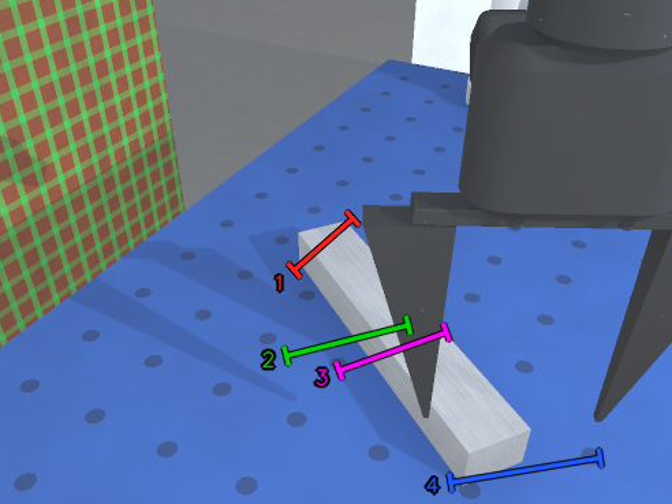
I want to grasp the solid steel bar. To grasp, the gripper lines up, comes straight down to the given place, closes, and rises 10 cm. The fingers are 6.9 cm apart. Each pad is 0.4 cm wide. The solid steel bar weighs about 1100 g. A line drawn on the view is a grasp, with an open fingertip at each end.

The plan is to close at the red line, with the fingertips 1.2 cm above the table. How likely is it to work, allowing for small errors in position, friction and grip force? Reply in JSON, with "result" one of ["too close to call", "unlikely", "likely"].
{"result": "unlikely"}
